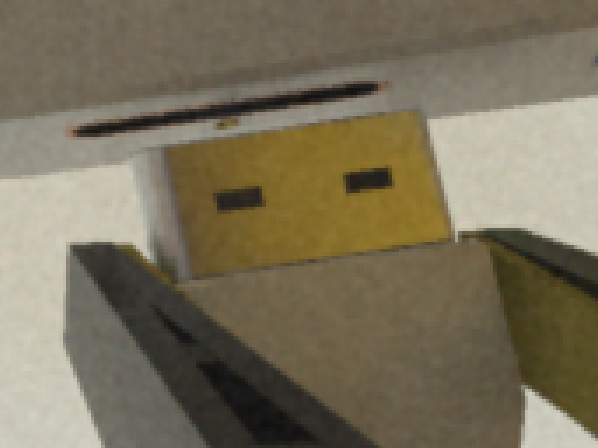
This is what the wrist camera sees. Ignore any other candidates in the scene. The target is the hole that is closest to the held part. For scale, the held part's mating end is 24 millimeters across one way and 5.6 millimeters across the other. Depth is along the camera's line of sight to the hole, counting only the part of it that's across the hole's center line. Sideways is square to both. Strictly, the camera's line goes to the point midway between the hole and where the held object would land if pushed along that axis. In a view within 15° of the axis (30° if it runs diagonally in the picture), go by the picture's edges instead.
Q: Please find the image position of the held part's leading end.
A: [273, 131]
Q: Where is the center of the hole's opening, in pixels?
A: [221, 110]
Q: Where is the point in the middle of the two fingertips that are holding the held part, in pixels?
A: [289, 286]
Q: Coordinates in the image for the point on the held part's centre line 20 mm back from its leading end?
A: [330, 373]
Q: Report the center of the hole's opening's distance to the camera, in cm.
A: 15.0 cm
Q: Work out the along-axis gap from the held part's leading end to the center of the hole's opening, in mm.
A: 3 mm
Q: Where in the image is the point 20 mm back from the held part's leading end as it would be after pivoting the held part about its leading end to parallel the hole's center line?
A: [317, 374]
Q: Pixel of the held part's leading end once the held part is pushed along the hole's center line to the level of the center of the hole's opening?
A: [267, 97]
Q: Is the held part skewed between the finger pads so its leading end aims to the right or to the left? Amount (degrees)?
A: left, 6.4°
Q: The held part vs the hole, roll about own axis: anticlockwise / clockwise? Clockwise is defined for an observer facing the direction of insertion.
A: clockwise
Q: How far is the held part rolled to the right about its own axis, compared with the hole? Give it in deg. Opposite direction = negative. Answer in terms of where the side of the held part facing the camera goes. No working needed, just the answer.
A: 26.1
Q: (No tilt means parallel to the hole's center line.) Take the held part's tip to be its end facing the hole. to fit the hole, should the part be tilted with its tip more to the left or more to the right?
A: right
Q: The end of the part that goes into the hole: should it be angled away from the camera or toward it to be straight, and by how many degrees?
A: Away from the camera, 5.2°
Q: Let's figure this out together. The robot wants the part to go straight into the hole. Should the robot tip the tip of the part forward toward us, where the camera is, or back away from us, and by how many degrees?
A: Back away from us, 5.2 degrees.
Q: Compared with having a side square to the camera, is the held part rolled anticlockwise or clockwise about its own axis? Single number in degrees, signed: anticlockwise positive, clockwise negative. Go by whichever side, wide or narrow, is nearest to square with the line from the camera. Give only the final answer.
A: -25.0
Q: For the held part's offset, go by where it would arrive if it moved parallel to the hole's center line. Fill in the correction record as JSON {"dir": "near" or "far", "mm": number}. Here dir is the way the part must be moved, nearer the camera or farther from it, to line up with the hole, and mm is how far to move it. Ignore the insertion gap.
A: {"dir": "far", "mm": 3}
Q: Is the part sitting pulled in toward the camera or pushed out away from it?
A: Pulled in toward the camera, 3 mm.
